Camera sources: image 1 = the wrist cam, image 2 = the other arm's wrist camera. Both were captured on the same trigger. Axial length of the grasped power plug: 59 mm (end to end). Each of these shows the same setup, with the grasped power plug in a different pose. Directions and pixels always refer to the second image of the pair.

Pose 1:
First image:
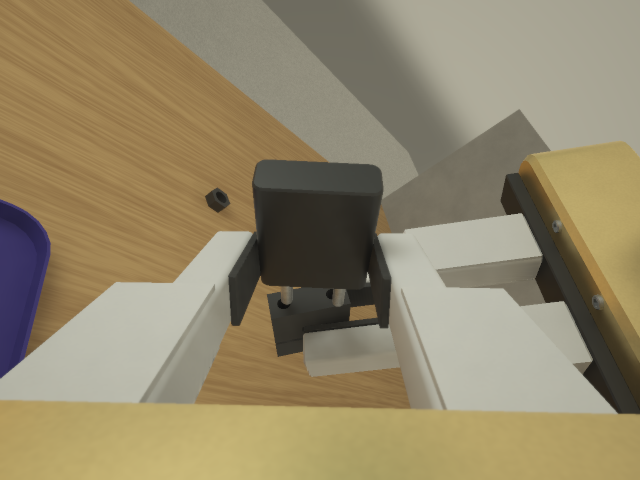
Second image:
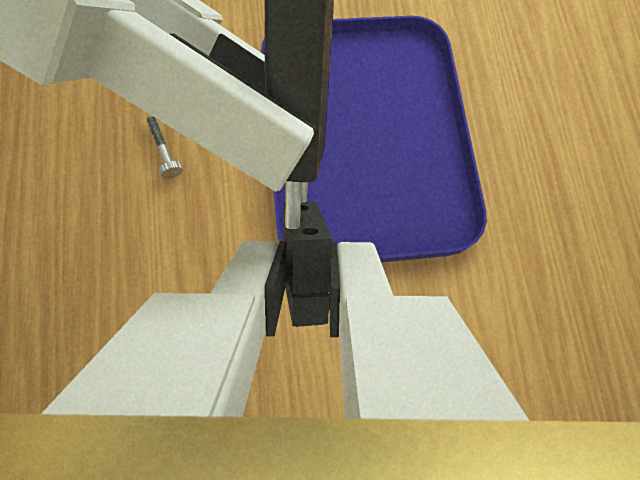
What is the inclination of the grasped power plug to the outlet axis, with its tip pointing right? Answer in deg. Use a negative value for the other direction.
-0.9
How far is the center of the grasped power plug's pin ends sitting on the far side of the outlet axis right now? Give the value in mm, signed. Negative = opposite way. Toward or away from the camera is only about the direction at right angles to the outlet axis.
-1
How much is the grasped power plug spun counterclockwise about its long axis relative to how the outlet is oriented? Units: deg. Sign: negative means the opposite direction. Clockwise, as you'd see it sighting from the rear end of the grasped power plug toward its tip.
-14.2
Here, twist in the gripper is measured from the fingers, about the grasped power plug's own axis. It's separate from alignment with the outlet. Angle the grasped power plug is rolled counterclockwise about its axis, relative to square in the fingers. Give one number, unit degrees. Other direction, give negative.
0.0
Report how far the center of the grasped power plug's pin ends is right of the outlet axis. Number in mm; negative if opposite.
-3
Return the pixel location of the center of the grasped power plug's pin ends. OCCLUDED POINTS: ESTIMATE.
[296, 213]
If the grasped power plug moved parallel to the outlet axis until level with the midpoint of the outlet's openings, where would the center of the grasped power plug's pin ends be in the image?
[296, 220]

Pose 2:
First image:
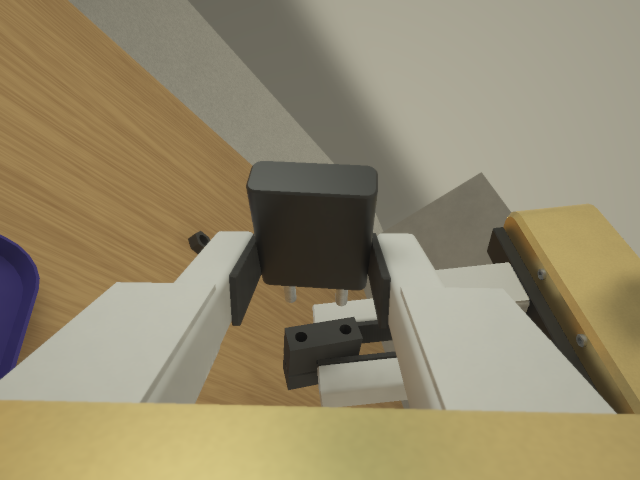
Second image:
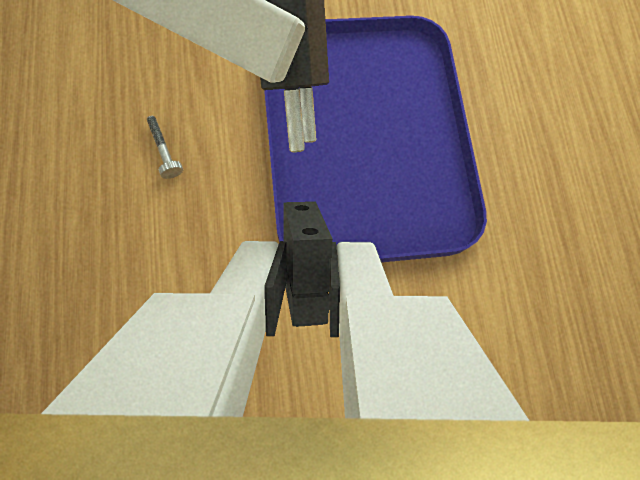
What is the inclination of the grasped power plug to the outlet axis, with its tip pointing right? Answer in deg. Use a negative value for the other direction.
6.1
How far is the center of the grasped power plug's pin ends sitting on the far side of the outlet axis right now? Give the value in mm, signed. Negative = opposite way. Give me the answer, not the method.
5
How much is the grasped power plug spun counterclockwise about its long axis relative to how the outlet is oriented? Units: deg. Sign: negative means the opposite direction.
-19.3
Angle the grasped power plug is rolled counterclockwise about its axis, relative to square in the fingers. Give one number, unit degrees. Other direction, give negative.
-3.3
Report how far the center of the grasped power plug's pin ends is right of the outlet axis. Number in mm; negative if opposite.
-1
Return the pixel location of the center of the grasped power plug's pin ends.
[304, 146]
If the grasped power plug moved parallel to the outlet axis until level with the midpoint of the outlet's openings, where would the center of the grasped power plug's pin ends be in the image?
[302, 213]
